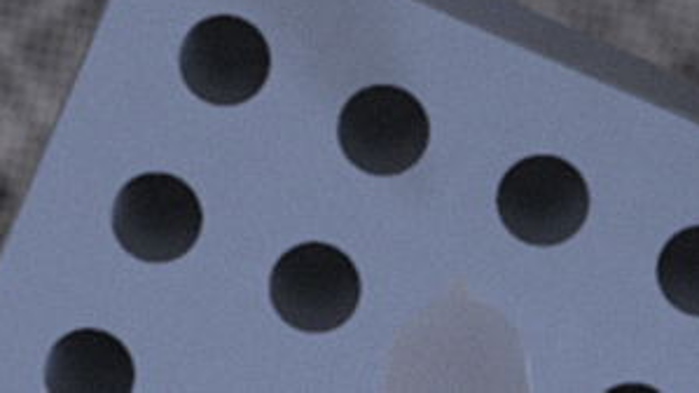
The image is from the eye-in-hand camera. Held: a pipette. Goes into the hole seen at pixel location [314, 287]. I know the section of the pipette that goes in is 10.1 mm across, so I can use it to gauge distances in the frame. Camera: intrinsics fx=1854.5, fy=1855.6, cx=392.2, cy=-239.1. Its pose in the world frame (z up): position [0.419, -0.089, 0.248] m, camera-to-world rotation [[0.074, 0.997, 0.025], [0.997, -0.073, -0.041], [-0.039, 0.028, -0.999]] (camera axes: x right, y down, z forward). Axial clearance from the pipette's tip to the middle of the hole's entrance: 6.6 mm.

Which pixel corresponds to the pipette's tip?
(458, 283)
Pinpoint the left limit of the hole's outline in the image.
(268, 280)
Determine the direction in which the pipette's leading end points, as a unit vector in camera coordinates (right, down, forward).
[0.04, -0.03, 1.00]
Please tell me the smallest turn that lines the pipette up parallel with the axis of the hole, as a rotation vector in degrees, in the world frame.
[0, 0, 0]
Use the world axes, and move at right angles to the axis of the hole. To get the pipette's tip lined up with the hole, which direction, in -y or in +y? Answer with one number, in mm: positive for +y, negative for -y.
-17.3
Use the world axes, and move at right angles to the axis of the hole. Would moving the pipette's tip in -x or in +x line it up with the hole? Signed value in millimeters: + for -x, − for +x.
-1.5
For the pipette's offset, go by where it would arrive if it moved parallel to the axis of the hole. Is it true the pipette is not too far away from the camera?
Yes
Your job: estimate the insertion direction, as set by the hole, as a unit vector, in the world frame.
[0.00, 0.00, -1.00]
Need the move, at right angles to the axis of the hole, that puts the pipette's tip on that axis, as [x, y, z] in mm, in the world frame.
[1.5, -17.3, 0.0]
